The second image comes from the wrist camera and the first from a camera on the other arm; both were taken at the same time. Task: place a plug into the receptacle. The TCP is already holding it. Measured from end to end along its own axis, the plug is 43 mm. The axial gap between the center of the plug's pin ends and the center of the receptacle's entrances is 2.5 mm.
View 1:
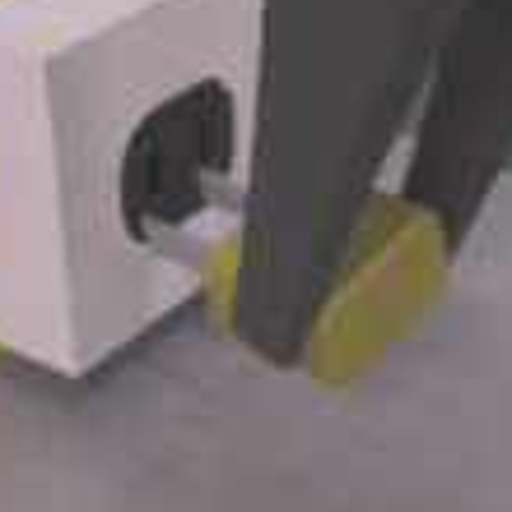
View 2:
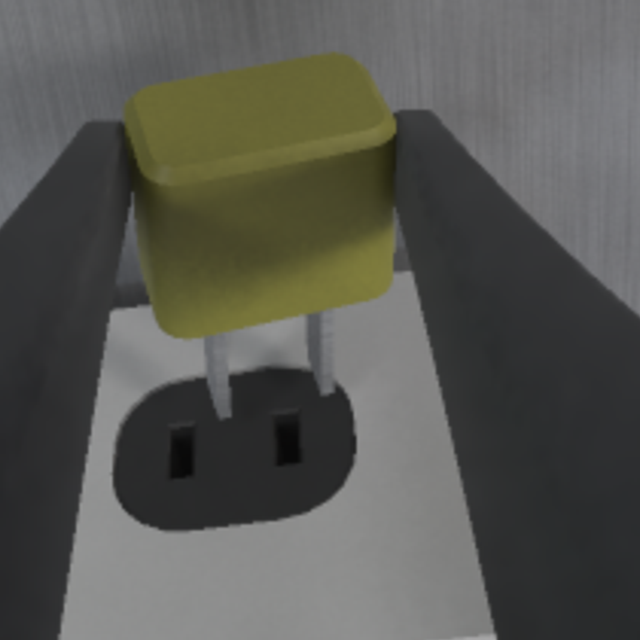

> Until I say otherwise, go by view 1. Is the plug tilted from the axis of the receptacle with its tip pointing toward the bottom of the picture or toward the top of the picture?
Up

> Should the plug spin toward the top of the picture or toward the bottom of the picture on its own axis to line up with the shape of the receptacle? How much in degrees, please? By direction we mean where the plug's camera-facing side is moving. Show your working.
Across its tip, its midline runs from (144, 235) to (206, 182)
Matched to the receptacle, that would run from (142, 226) to (207, 191)
So it's rolled about 13° toward the bottom of the picture
Final answer: 13° up

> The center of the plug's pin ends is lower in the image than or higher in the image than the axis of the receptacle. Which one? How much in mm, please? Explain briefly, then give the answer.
Tip at (175, 208), receptacle at (181, 160)
Gap along the axis ≈ 2.5 mm
Pushed straight in, it lands at (163, 204)
Its miss has a component of 46.9 px toward the bottom of the picture
Scale that way ≈ 6.4 px/mm
Offset = 46.9 / 6.4 = 7.3 mm
Final answer: 7.3 mm lower

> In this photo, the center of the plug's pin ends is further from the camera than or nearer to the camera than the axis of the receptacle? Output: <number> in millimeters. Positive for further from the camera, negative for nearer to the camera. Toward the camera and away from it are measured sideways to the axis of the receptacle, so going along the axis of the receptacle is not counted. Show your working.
View 1: tip at (175, 208), receptacle at (181, 160)
View 2: tip at (270, 388), receptacle at (233, 443)
Let g be the gap along the axis, d the offset away from view 1's camera, and s the offset downward in view 1
s ≈ 7.3 mm
In view 1 it looks 1.6 mm out along the axis: 0.83 g + 0.56 d - 0.01 s = 1.6
In view 2 it looks 5.8 mm across the axis (right is positive): -0.69 d + 0.72 s = 5.8
Solving: g = 2.5 mm, d = -0.8 mm
Final answer: -0.8

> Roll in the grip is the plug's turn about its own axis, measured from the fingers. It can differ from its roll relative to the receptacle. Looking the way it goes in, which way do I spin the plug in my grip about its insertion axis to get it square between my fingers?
Clockwise
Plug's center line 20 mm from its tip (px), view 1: (271, 249)
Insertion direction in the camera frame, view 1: [-0.80, -0.36, 0.48]
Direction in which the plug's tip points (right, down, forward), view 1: [-0.72, -0.40, 0.56]
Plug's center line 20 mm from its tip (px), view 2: (264, 267)
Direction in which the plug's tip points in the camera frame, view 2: [0.03, 0.83, 0.55]
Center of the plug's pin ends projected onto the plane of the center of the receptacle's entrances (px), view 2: (273, 402)

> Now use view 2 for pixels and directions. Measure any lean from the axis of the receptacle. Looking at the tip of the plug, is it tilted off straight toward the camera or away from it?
Away

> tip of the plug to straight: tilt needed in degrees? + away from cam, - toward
-2°

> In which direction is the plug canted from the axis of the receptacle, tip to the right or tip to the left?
Left
